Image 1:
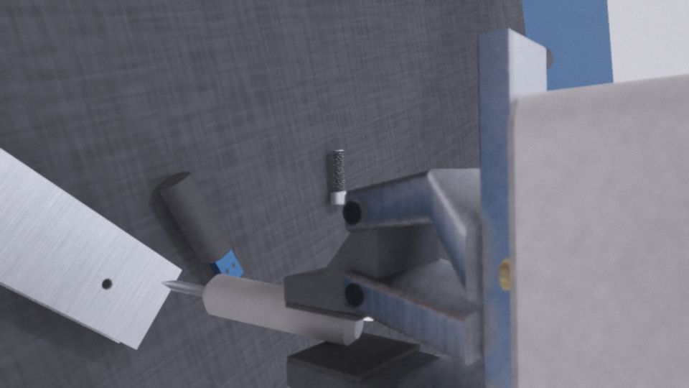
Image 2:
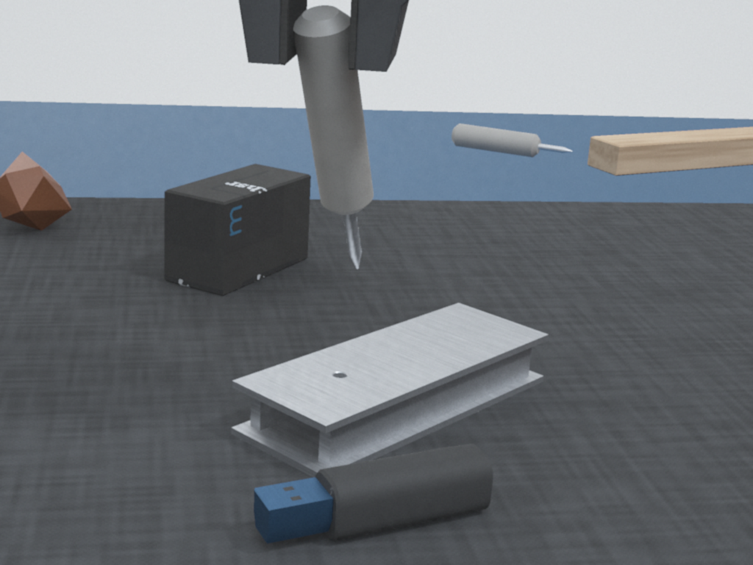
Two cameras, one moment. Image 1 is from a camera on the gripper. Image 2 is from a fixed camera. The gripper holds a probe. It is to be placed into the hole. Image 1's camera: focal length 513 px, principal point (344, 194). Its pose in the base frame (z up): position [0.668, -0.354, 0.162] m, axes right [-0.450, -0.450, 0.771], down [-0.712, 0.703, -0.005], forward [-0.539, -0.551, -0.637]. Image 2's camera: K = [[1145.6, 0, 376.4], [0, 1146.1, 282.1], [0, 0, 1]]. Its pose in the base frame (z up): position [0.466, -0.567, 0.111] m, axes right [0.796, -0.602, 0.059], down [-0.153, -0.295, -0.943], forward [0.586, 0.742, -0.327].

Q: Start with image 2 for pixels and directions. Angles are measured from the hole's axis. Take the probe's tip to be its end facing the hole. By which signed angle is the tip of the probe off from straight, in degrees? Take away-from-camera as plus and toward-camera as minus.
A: +19°
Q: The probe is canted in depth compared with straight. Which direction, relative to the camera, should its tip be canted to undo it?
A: Toward the camera
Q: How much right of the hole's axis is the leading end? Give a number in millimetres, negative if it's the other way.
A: 2.4
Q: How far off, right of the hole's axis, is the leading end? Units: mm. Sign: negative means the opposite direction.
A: 2.4
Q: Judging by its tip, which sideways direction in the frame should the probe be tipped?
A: Left
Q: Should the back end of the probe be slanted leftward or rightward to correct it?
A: It should be slanted rightward.
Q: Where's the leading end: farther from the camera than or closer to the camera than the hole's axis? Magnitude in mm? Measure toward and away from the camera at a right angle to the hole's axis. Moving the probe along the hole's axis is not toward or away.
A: closer, 2.8 mm
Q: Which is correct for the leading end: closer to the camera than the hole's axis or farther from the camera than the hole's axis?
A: closer
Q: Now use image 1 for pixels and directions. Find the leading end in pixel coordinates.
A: (161, 282)
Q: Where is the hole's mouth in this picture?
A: (107, 284)
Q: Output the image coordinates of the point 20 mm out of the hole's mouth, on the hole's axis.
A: (143, 292)
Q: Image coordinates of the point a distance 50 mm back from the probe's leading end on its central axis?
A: (336, 319)
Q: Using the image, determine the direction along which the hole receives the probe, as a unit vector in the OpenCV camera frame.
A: [-0.77, 0.01, 0.64]
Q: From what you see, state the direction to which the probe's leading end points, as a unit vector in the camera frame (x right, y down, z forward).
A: [-0.93, -0.11, 0.34]
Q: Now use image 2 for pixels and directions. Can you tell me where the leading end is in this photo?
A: (357, 268)
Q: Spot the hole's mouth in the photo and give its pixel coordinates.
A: (339, 374)
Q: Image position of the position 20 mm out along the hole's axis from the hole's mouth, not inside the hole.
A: (344, 286)
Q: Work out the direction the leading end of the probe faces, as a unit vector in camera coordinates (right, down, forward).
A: [0.10, 0.79, 0.61]
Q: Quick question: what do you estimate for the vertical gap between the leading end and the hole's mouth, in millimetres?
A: 25.0 mm
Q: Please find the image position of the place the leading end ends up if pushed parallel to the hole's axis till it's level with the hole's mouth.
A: (351, 380)
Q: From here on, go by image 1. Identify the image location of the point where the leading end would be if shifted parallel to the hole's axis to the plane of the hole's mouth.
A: (115, 273)
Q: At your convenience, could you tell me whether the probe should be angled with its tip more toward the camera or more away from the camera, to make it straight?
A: Away
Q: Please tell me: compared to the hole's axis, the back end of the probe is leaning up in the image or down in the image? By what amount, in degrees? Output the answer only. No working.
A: 0°
